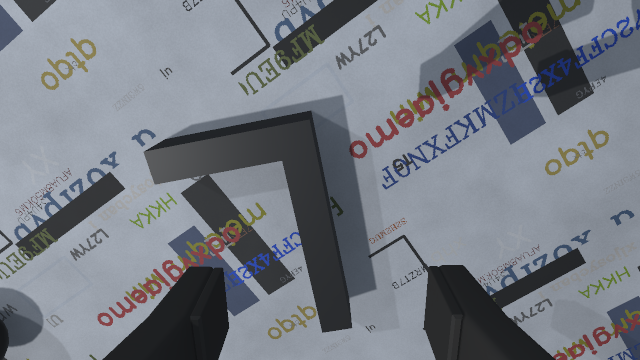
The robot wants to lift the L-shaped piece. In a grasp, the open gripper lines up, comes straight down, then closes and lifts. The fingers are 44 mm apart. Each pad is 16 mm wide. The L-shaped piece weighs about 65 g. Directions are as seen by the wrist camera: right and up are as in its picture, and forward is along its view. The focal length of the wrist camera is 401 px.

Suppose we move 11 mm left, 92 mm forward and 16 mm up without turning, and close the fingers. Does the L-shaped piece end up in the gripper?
No.

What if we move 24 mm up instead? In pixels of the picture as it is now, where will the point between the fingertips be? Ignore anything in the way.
(324, 187)

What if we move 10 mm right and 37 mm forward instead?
(354, 262)

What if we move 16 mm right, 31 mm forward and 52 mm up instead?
(378, 91)
